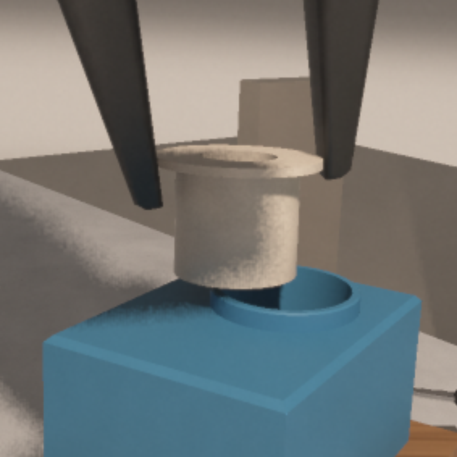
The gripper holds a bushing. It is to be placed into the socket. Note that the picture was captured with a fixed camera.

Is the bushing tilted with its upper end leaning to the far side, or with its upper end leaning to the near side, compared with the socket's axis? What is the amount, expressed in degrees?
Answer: 3.0 degrees to the far side
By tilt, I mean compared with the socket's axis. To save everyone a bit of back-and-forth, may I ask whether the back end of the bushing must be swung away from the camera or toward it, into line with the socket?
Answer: Toward
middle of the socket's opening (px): [285, 286]
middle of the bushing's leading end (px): [235, 271]
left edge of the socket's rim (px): [219, 283]
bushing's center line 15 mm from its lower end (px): [237, 208]
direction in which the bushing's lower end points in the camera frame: [-0.04, 0.98, 0.18]
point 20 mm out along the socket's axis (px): [290, 203]
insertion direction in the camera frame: [-0.06, 0.97, 0.23]
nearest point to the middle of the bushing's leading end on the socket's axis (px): [286, 277]
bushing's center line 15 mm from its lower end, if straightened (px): [238, 209]
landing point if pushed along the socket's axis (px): [234, 281]
